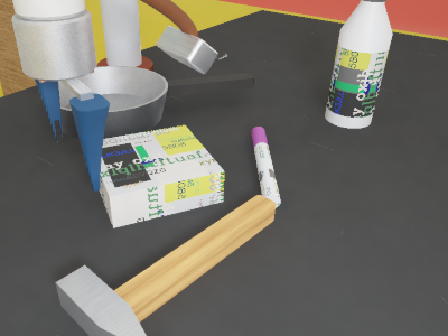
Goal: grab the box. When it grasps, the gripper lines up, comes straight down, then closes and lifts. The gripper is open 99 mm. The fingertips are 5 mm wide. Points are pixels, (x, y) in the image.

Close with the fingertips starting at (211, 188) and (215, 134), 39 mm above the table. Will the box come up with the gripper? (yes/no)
no
